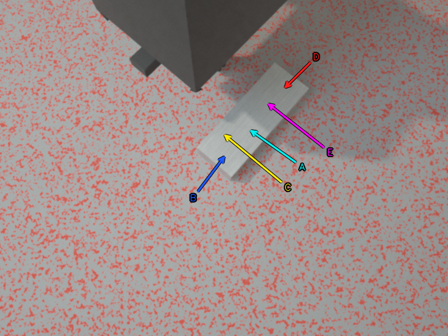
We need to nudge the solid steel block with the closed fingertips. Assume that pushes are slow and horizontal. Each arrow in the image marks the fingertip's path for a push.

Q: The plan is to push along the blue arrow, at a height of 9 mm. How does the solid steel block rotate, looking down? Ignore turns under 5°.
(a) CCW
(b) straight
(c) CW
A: b
